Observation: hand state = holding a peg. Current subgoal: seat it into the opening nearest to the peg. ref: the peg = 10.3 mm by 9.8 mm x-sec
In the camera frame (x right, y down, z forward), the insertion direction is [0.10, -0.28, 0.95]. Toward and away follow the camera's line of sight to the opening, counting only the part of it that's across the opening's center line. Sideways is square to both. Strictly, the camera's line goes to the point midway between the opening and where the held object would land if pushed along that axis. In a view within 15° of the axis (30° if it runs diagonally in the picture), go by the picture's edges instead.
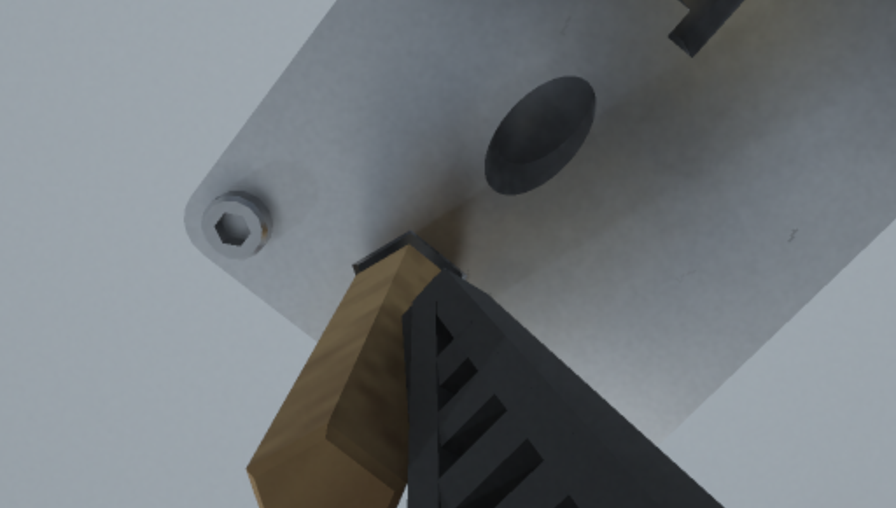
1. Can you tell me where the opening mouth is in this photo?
(408,287)
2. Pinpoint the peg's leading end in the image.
(407,293)
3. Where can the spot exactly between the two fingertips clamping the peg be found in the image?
(385,368)
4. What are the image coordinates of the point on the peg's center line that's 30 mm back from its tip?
(344,452)
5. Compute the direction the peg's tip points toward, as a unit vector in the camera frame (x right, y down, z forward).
[0.05, -0.24, 0.97]
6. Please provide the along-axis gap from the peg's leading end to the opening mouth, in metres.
0.0013 m
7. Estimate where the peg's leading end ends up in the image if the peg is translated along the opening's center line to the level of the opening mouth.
(409,288)
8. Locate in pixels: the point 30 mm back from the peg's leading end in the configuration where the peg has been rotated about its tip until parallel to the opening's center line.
(323,467)
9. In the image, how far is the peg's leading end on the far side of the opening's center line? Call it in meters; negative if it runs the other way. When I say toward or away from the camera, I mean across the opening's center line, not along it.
0.0000
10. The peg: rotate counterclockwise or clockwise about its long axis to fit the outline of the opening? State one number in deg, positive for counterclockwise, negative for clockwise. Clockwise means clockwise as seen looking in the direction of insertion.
+1
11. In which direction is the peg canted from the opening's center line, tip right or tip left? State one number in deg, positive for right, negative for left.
-2
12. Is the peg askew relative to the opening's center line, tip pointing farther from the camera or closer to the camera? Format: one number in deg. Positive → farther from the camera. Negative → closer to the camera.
+3
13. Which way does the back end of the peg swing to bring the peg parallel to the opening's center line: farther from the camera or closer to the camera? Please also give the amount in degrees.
Farther, 3°
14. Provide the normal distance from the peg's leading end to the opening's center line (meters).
0.0001 m
